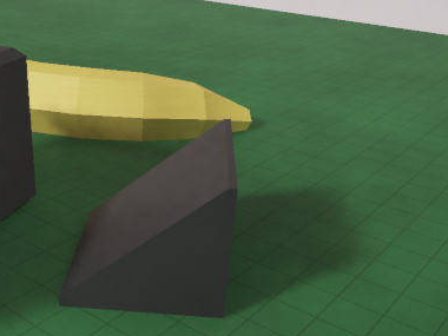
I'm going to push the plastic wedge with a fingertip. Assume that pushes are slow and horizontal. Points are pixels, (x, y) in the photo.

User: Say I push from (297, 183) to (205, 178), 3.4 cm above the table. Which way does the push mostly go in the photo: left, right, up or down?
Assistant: left

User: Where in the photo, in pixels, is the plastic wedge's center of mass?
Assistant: (171, 225)

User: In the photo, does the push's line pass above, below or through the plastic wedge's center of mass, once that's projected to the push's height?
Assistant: Below it

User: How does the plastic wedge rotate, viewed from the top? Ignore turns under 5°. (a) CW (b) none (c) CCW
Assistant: a
